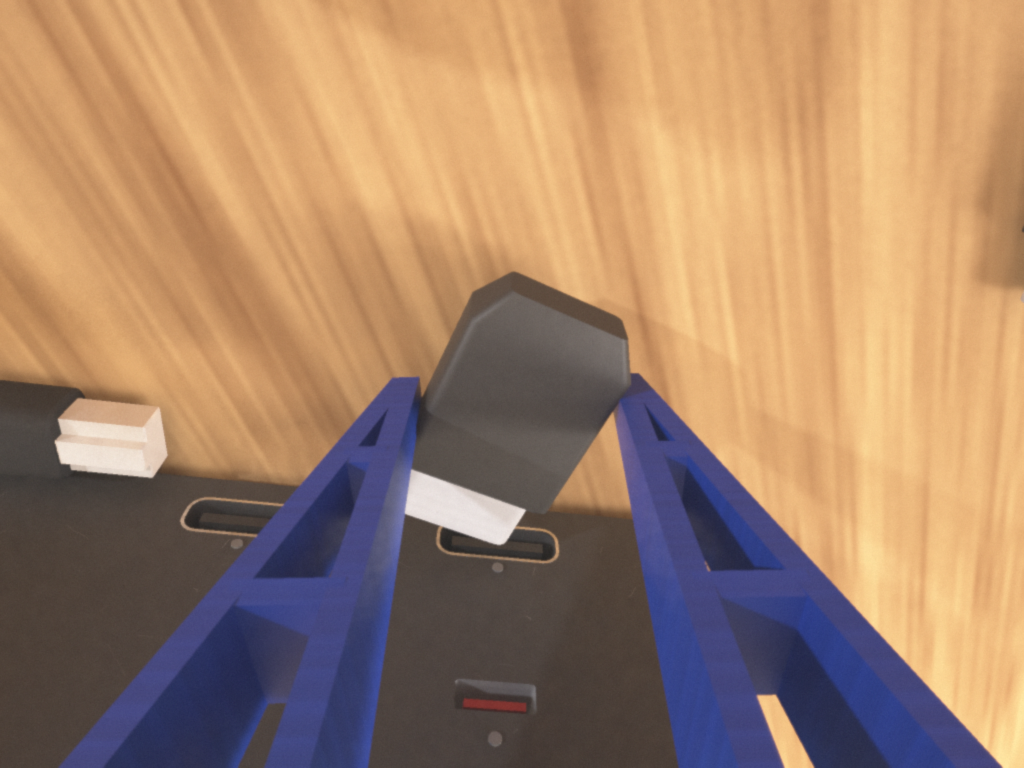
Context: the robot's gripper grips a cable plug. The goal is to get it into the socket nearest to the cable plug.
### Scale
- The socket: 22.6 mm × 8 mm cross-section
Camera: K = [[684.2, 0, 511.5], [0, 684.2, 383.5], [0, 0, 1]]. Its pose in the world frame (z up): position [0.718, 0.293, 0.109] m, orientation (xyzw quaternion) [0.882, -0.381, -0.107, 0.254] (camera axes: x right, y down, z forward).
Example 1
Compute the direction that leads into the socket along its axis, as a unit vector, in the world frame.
[-0.81, -0.58, 0.00]
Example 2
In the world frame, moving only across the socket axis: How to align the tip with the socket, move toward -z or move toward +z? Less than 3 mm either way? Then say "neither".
-z
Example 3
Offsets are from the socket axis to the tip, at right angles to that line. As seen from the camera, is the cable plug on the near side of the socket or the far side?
near
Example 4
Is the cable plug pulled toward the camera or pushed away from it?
pulled
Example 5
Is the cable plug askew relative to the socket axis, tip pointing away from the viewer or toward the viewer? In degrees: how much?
Toward, 2°
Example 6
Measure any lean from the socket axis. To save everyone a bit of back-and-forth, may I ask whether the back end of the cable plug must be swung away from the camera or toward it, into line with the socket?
Toward
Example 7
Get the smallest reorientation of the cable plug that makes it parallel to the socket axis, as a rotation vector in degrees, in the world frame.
[0, 0, 18]
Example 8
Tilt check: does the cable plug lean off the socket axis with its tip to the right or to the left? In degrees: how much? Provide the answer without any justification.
Left, 18°
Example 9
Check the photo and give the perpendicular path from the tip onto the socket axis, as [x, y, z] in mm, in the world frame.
[5.7, -7.9, -3.7]
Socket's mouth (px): (498, 541)
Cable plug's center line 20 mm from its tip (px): (497, 433)
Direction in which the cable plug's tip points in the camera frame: [-0.43, 0.77, 0.47]
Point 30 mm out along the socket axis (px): (519, 415)
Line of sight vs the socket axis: 45°
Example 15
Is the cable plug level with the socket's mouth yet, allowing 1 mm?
No
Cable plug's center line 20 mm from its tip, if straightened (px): (461, 425)
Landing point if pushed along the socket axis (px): (446, 551)
